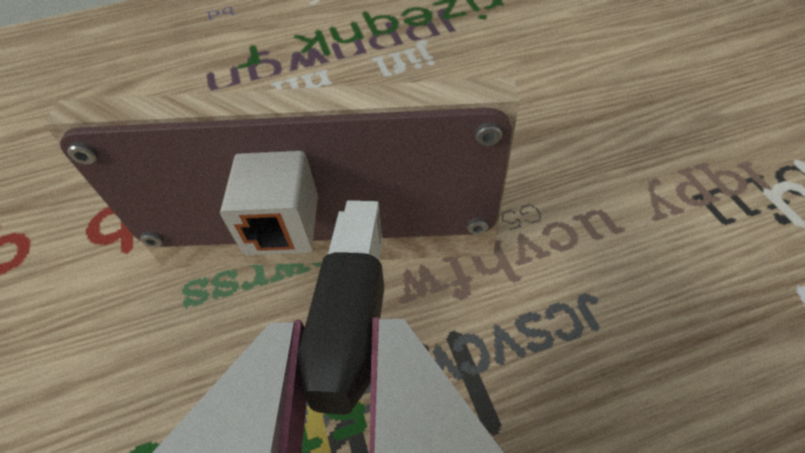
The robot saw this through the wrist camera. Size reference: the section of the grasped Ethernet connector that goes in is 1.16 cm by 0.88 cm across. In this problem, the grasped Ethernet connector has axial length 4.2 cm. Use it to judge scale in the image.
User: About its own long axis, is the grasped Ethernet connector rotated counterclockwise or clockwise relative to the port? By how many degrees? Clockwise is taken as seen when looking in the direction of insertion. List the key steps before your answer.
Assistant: Across its leading end, its midline runs from (345, 219) to (385, 220)
Matched to the port, that would run from (345, 219) to (385, 220)
So it's rolled about 0°
Answer: 0 degrees
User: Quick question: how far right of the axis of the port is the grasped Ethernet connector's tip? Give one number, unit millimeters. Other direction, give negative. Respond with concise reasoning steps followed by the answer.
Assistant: Leading end at (365, 219), port at (268, 232)
Gap along the axis ≈ 1.2 mm
Pushed straight in, it lands at (365, 215)
Its miss has a component of 94.9 px right
Scale that way ≈ 4.5 px/mm
Offset = 94.9 / 4.5 = 21.1 mm
Answer: +21.1
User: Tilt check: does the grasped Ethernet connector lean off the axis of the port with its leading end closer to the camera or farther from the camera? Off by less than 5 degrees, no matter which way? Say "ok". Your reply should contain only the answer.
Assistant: farther
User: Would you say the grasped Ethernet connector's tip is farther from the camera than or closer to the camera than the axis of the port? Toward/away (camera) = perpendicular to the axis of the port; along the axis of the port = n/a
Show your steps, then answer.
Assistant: Leading end at (365, 219), port at (268, 232)
Gap along the axis ≈ 1.2 mm
Pushed straight in, it lands at (365, 215)
Its miss has a component of 28.1 px closer to the camera
Scale that way ≈ 2.61 px/mm
Offset = 28.1 / 2.61 = 10.8 mm
Answer: closer
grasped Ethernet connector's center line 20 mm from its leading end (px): (350, 294)
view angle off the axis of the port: 56 degrees
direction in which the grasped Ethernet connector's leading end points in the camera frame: [0.09, -0.72, 0.69]
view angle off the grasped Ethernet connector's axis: 47 degrees
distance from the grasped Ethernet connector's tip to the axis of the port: 23.7 mm
